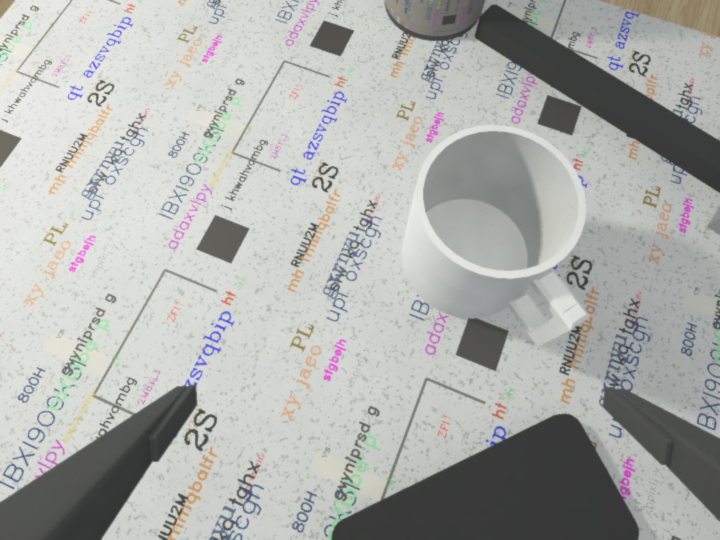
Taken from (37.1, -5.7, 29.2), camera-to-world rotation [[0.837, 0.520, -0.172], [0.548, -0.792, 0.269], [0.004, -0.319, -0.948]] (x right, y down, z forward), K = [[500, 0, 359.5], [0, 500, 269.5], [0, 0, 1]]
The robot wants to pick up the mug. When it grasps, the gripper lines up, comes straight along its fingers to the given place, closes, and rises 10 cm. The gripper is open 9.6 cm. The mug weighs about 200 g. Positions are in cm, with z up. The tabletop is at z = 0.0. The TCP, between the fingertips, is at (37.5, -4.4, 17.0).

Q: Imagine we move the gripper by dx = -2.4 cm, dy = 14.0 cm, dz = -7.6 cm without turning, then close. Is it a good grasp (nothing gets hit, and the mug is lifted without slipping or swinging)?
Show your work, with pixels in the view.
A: Open fingertips: (398, 118) and (605, 120)
Their height above the table: 9.5 cm
Way in: clear.
Between the pads: nothing. They close 1.7 cm short of it.
Answer: No.
